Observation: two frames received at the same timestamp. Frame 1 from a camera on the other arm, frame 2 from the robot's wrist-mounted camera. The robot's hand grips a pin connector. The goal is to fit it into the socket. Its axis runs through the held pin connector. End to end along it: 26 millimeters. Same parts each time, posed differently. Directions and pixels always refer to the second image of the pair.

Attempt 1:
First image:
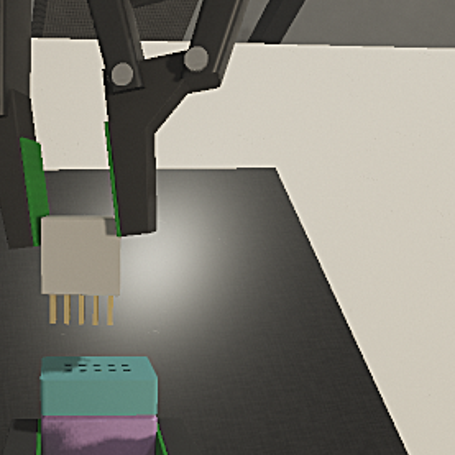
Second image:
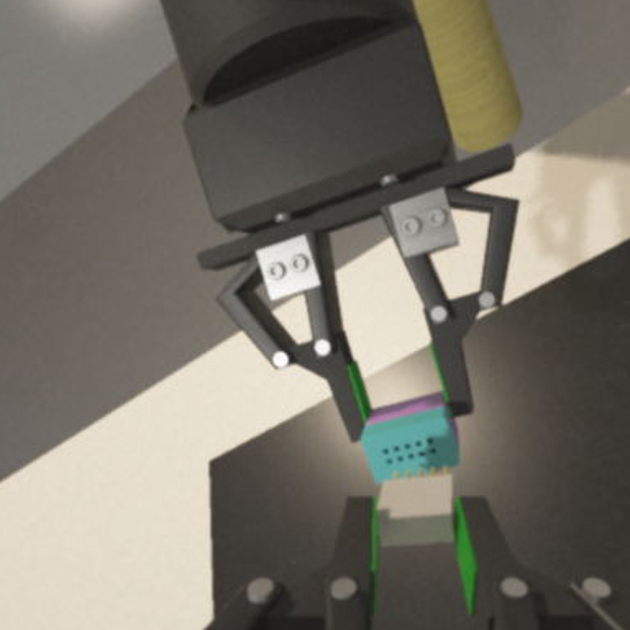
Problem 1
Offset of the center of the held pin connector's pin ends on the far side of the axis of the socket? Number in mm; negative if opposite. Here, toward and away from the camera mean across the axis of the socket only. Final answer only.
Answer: 1.3
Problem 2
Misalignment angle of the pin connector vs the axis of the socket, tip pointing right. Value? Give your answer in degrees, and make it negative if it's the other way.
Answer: 0
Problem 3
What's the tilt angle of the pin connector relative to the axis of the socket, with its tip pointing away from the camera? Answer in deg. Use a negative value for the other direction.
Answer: 0
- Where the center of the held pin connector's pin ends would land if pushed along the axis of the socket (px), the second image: [423, 457]

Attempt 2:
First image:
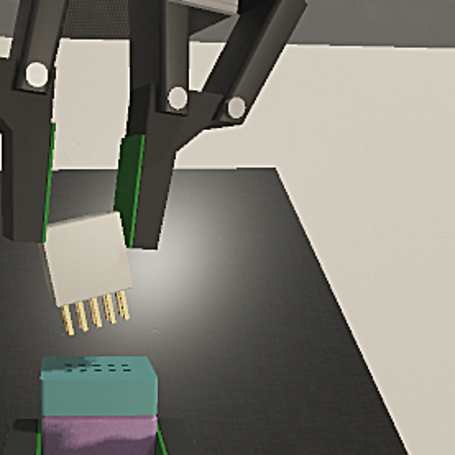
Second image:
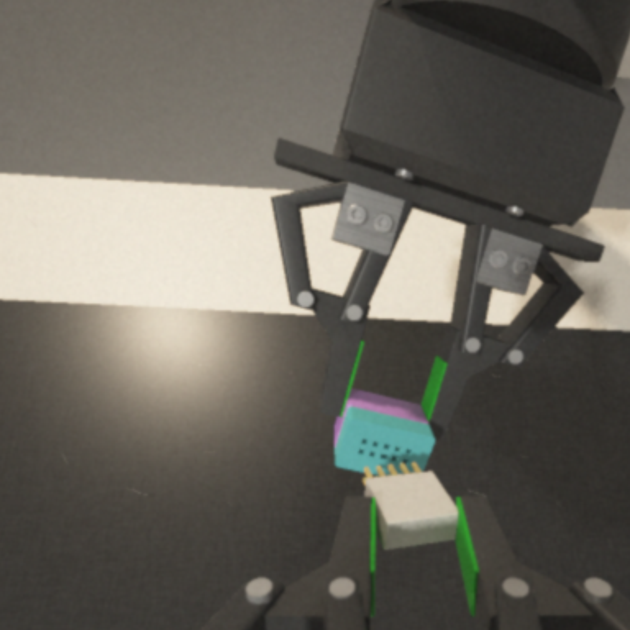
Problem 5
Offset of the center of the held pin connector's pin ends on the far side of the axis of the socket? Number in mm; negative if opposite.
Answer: 0.0
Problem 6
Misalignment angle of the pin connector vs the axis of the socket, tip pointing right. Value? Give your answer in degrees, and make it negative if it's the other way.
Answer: -11
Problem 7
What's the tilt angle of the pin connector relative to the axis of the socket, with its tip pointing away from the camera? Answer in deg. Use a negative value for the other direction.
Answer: -4
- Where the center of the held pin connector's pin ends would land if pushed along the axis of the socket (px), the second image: [385, 451]

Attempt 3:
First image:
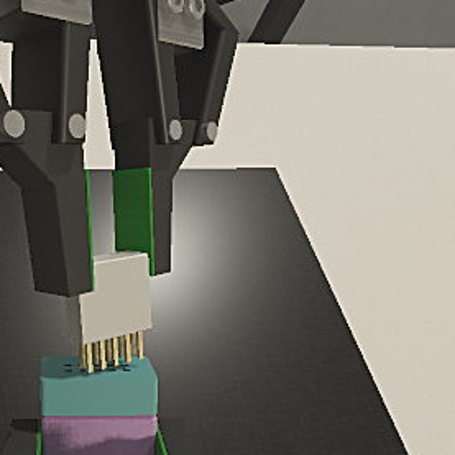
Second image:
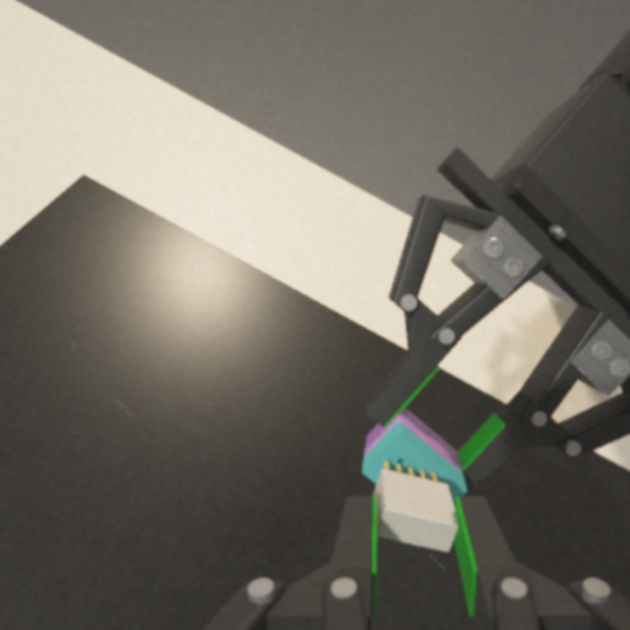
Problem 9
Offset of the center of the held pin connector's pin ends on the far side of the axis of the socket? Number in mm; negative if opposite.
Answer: -3.2
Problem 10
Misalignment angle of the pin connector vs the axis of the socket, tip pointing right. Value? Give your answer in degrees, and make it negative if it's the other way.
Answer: -5
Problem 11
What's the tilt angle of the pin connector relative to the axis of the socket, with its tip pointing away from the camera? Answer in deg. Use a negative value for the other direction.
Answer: -2
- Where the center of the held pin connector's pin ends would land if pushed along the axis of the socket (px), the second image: [407, 471]

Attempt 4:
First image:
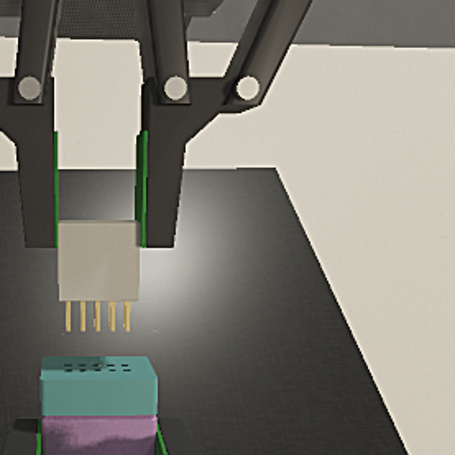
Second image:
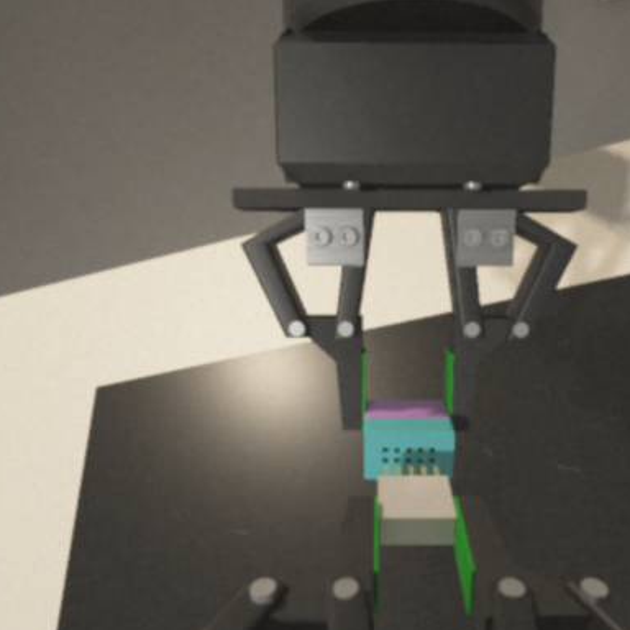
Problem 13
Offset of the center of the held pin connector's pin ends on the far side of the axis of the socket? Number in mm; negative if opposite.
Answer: 0.0
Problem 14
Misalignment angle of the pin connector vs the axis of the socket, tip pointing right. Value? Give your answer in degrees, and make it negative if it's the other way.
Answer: 0
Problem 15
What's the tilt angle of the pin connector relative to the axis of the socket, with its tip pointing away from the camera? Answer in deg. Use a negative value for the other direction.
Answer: 0
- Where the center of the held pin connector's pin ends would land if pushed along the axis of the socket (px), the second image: [408, 455]

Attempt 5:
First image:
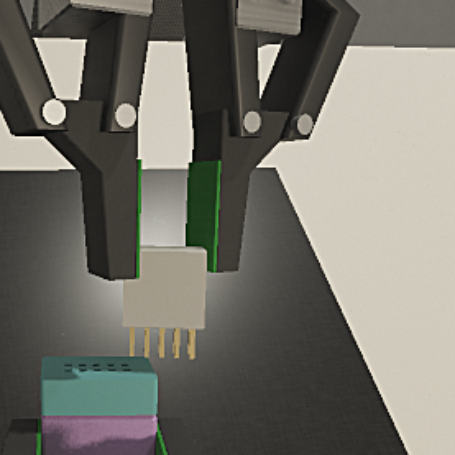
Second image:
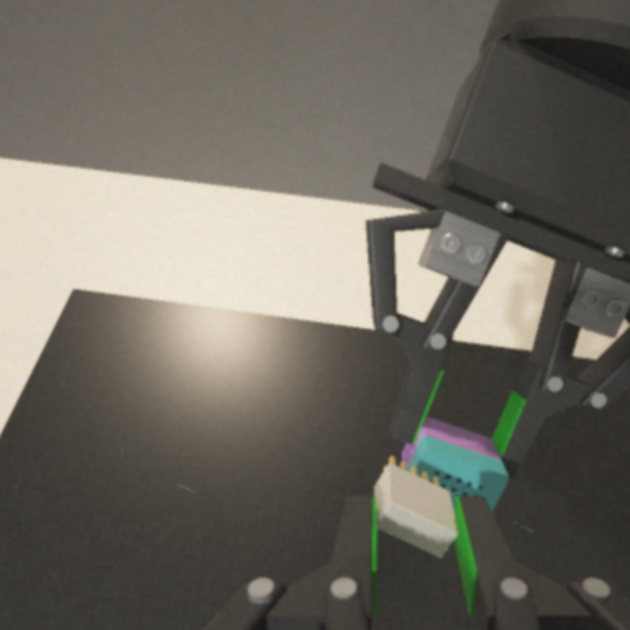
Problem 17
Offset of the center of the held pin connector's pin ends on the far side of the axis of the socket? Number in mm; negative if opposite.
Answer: -9.0
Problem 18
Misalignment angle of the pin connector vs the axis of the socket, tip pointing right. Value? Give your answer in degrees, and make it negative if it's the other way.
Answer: 0
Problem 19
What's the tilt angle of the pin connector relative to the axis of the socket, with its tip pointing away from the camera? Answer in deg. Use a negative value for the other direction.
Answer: 0
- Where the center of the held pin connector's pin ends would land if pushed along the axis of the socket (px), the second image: [409, 466]
